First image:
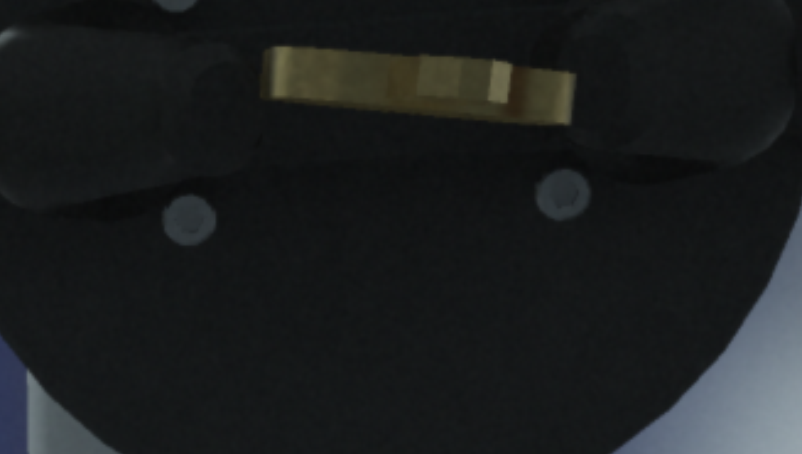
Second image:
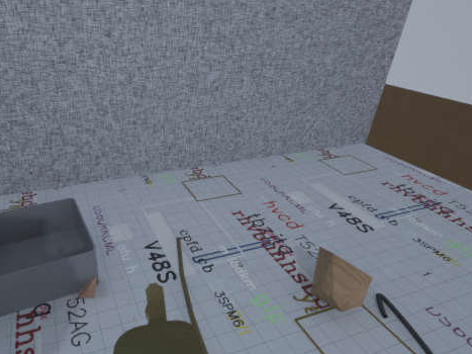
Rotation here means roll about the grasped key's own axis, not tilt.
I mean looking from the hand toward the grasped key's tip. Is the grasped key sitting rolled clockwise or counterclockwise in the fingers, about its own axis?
Counterclockwise
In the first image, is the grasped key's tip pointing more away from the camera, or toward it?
Toward
